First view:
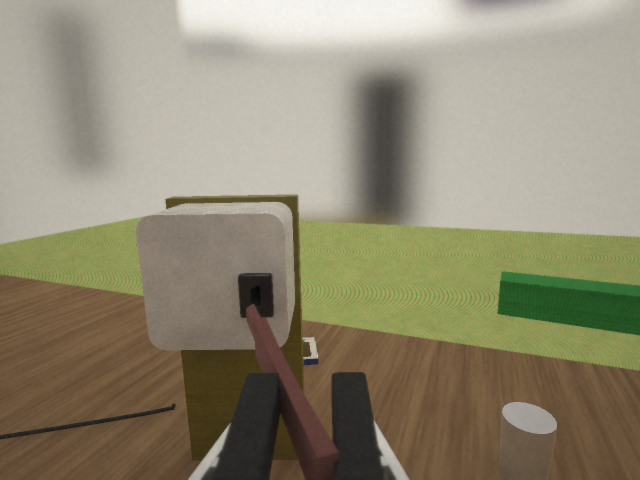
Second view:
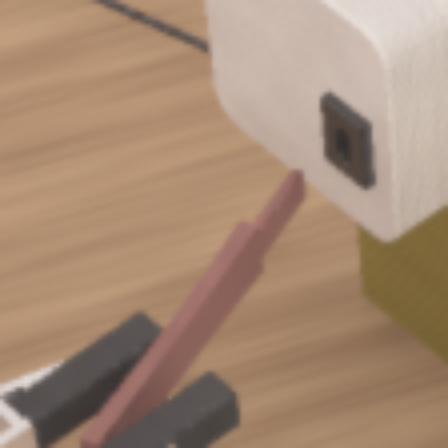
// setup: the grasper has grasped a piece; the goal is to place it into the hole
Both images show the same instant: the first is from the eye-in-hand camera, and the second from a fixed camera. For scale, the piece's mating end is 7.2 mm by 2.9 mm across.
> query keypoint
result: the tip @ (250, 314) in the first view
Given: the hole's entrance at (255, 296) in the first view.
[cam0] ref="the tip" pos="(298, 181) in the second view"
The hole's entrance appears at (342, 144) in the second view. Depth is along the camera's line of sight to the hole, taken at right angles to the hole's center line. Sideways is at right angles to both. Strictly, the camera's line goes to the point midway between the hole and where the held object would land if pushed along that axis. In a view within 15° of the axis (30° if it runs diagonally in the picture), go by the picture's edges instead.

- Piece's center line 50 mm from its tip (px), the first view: (290, 402)
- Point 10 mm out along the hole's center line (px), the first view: (250, 307)
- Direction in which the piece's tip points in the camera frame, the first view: [-0.34, -0.22, 0.91]
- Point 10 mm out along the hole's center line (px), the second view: (300, 171)
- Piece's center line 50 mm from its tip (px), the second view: (160, 371)
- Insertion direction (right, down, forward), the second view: [0.74, -0.50, 0.44]
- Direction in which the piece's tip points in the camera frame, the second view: [0.46, -0.67, 0.58]
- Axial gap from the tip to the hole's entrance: 10.7 mm
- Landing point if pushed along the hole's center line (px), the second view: (342, 152)
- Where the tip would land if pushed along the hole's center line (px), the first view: (255, 302)
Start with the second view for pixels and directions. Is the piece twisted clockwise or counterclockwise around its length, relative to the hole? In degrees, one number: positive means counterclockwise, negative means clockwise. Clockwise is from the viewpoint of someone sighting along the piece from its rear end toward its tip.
0
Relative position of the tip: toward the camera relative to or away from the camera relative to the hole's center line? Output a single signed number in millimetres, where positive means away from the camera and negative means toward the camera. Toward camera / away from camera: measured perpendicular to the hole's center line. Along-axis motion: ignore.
1.7
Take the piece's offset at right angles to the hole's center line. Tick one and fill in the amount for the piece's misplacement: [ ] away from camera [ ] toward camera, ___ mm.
Away from camera, 1.7 mm
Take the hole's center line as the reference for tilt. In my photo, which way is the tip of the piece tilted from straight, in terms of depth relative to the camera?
Away from the camera
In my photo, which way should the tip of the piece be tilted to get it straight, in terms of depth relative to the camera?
Toward the camera
